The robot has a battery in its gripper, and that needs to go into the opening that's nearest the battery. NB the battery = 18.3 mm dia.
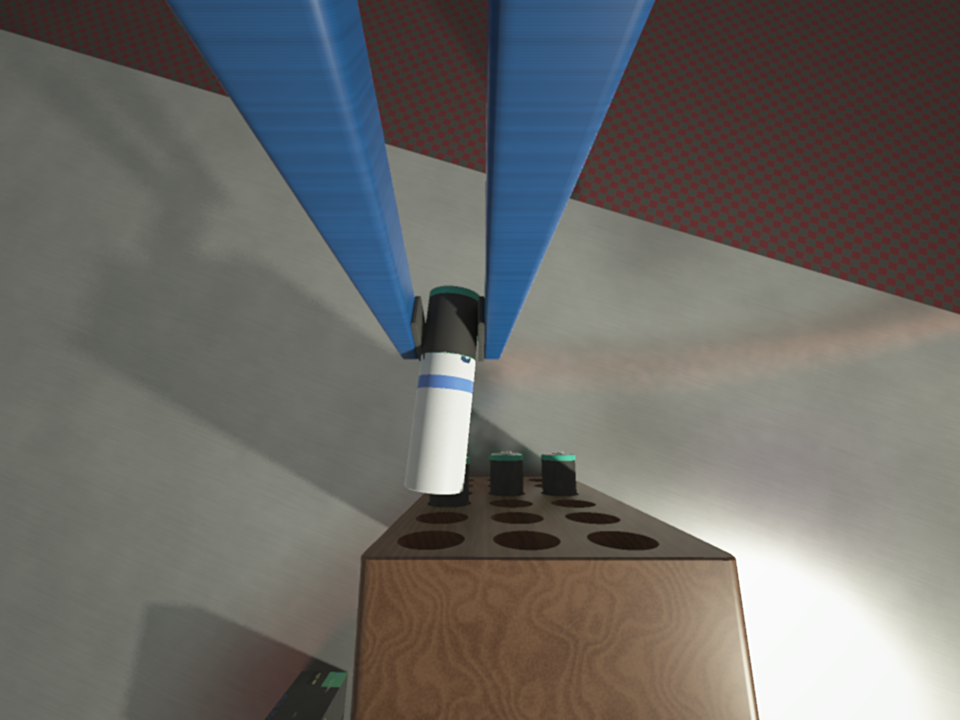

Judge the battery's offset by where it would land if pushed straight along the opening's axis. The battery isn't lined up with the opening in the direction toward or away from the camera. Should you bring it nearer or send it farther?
Nearer
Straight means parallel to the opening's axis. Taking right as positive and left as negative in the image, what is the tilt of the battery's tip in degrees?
-5°
